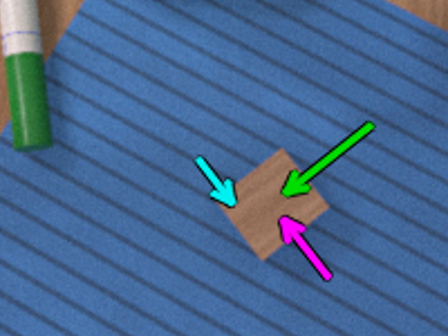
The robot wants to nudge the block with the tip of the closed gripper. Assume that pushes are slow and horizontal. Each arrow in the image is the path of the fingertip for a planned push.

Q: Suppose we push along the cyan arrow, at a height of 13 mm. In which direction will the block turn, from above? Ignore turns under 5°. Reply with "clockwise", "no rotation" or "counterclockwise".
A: counterclockwise
